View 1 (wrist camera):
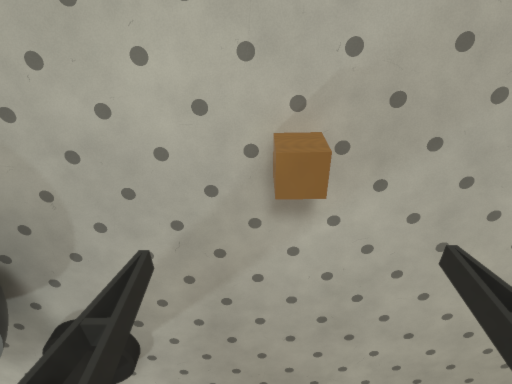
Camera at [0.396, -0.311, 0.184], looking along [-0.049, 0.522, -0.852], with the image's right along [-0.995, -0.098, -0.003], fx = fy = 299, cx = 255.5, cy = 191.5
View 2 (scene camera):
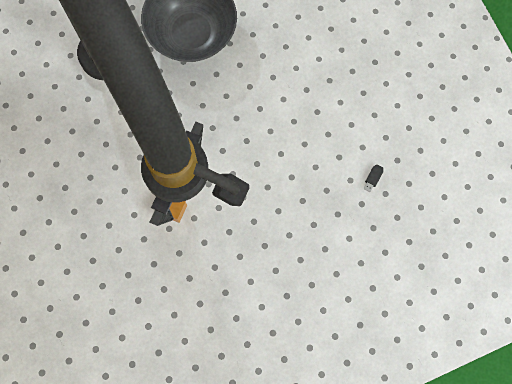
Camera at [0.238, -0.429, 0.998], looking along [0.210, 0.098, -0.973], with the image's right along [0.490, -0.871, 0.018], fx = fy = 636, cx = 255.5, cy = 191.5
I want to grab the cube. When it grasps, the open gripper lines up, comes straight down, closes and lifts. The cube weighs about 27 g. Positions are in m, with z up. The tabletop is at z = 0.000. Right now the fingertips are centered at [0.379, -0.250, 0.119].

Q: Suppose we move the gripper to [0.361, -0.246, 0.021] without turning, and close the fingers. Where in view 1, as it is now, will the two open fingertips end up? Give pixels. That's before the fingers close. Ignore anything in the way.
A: [232, 145] and [378, 142]

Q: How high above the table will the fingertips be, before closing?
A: 0.021 m

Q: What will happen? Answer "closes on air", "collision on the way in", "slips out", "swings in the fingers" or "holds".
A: holds

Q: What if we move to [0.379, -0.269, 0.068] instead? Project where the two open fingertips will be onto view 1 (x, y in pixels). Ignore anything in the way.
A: [185, 136] and [394, 131]

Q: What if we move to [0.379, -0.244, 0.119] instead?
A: [151, 273] and [431, 269]

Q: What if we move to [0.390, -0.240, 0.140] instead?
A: [85, 344] and [427, 340]

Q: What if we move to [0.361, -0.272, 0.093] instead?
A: [221, 158] and [479, 153]

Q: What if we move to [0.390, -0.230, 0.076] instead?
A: [158, 221] and [347, 218]
